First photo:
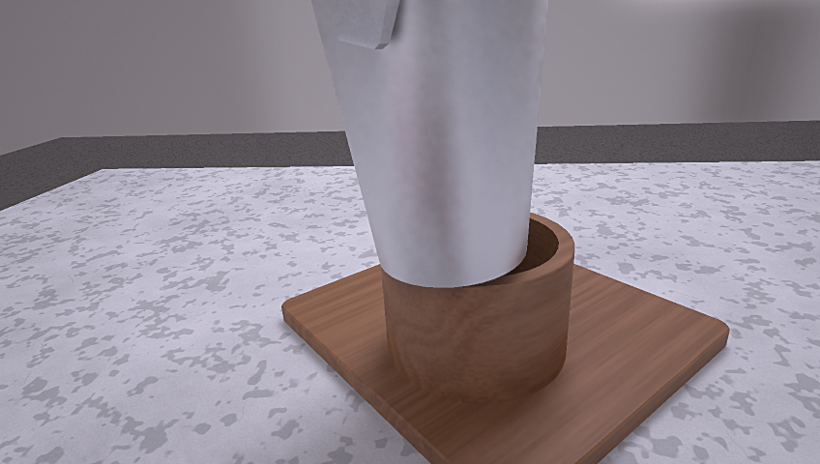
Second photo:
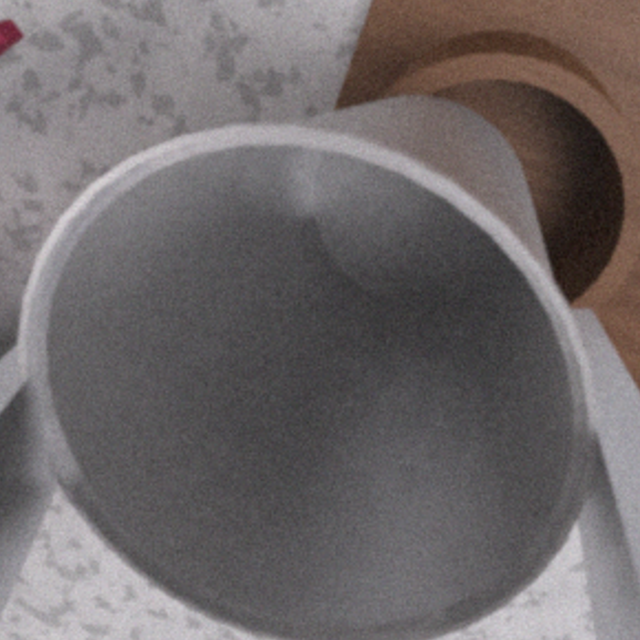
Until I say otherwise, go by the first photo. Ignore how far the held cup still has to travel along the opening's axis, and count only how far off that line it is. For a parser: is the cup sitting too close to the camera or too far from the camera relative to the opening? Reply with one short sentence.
It is too close to the camera.
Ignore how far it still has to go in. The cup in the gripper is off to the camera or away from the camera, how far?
To the camera, 15.3 mm.
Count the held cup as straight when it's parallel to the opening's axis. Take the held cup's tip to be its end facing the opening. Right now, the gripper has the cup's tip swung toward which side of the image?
Right
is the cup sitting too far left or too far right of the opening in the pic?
too far left
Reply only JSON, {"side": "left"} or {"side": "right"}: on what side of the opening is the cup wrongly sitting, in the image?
{"side": "left"}
